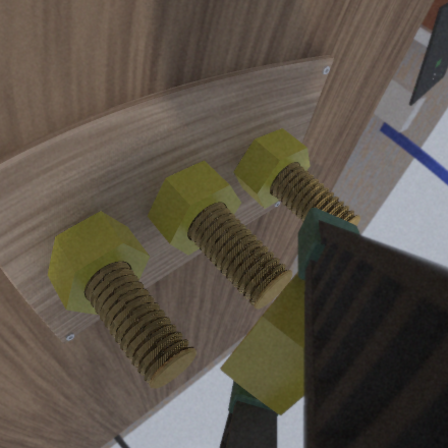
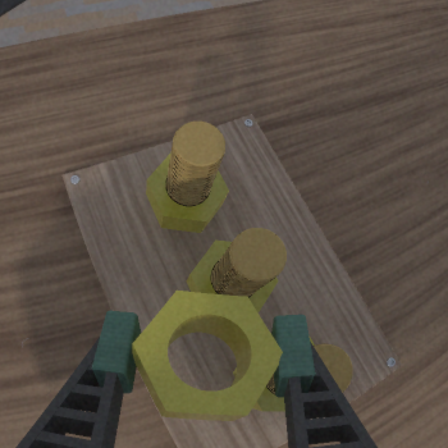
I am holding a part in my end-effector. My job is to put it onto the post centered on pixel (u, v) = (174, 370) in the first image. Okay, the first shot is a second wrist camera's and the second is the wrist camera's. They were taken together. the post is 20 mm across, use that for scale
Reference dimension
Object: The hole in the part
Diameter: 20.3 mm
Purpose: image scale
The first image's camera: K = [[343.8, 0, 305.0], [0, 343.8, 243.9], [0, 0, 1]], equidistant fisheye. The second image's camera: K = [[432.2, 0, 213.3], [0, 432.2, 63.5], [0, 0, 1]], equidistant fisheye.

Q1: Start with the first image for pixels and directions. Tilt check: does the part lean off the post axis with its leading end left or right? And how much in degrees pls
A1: Left, 8 degrees

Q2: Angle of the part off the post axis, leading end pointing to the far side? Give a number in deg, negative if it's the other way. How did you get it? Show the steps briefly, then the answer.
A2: If it were straight, the part would be seen about 80° from end-on
It's seen about 89° from end-on
Its back end leans 89 - 80 = 9° to the far side, so its leading end points to the near side
So: -9

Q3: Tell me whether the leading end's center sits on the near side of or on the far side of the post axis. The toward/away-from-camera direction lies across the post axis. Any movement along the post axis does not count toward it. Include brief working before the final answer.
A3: The first image: leading end at (266, 310), post at (174, 370)
The second image: leading end at (200, 365), post at (326, 372)
Let g be the gap along the axis, d the offset away from the first image's camera, and s the offset to the right in the first image
s ≈ 30.0 mm
In the first image it looks 3.1 mm out along the axis: 0.97 g + 0.22 d - 0.03 s = 3.1
In the second image it looks -1.8 mm across the axis (down is positive): -0.7 d - 0.72 s = -1.8
Solving: g = 10.5 mm, d = -28.3 mm
So: Near side

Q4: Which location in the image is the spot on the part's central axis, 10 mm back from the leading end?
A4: (299, 336)

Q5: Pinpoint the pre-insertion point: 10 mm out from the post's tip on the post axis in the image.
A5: (195, 394)

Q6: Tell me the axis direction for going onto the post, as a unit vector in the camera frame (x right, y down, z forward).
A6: [-0.71, -0.66, 0.23]

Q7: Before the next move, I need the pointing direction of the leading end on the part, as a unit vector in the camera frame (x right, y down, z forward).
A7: [-0.78, -0.62, 0.05]

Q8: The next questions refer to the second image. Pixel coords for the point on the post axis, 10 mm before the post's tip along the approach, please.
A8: (339, 371)

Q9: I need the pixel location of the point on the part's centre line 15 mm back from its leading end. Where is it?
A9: (208, 353)

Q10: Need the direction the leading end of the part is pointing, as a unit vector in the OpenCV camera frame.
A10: [-0.17, 0.78, 0.61]

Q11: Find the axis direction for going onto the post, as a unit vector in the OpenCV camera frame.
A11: [-0.16, 0.64, 0.75]

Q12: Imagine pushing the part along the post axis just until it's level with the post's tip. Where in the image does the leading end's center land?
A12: (195, 365)

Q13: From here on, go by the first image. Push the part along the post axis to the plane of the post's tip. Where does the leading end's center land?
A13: (237, 280)
